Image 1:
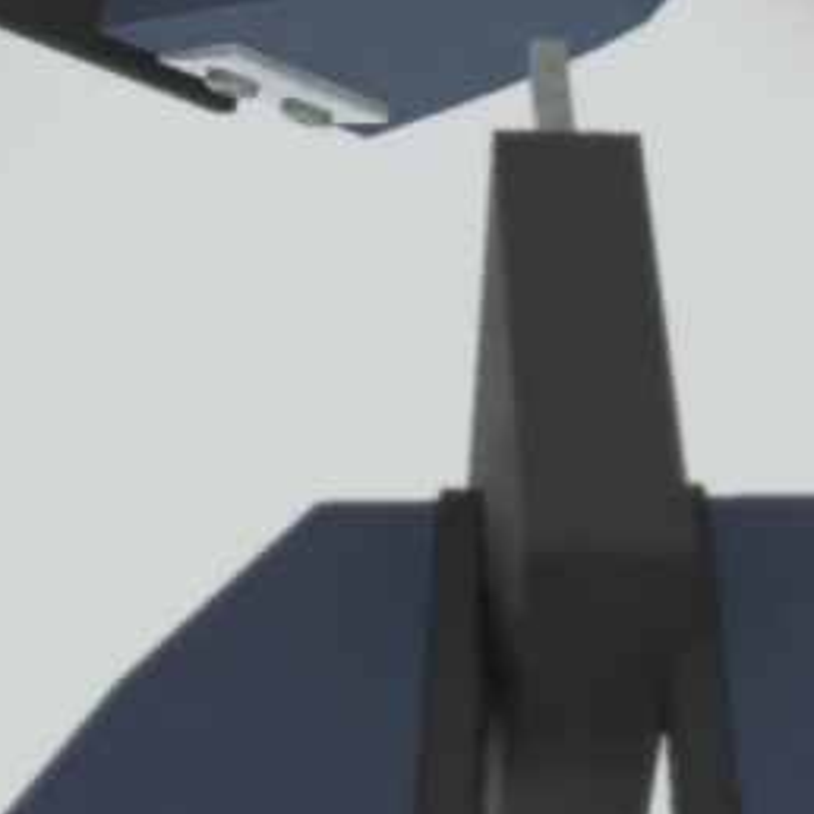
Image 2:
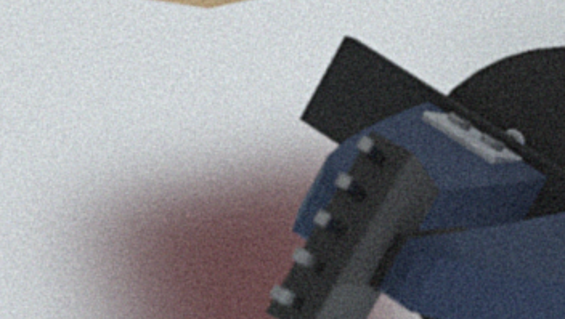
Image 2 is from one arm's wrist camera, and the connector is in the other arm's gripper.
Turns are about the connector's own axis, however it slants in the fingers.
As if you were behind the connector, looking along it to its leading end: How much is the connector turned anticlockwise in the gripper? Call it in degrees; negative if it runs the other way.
-5.2
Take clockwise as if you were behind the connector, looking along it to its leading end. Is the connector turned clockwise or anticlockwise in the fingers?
Clockwise
